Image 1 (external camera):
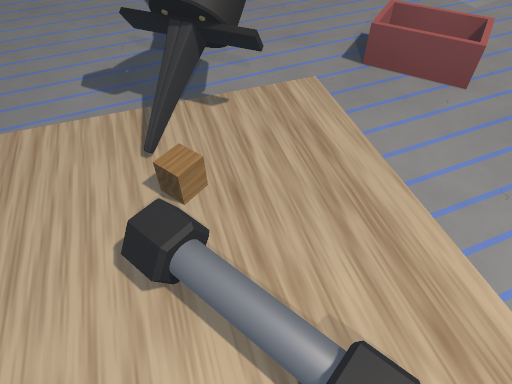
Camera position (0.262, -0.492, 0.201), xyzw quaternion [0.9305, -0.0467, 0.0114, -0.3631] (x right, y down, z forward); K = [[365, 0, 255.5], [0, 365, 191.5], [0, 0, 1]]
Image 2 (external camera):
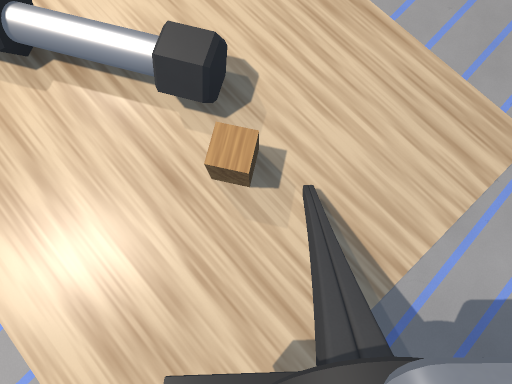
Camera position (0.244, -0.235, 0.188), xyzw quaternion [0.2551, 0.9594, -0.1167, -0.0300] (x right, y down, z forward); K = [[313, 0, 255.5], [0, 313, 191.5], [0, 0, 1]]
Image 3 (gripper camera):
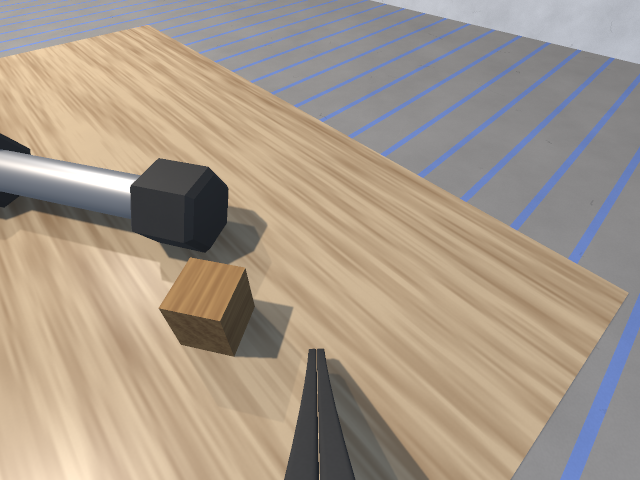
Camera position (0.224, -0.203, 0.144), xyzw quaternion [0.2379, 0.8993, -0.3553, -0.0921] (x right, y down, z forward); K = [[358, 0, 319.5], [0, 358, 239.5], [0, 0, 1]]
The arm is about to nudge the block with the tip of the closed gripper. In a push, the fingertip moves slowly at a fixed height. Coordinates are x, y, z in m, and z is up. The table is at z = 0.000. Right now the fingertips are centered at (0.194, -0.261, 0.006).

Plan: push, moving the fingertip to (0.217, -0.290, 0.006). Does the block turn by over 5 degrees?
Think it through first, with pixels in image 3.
The push goes from (316, 354) to (235, 323).
In image 3, it goes mostly left.
The center of mass is at (212, 307). Projected to the push's height, it's at (216, 317).
The push's line passes through the center of mass.
Pushing left, through the center of mass, slides it with almost no turn.
Answer: No

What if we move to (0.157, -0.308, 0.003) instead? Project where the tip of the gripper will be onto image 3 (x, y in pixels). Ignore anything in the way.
(333, 250)

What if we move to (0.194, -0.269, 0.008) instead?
(307, 336)

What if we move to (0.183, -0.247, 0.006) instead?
(356, 370)

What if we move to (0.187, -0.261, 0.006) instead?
(330, 346)

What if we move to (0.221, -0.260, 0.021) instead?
(248, 374)

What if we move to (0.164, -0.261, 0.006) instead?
(376, 322)
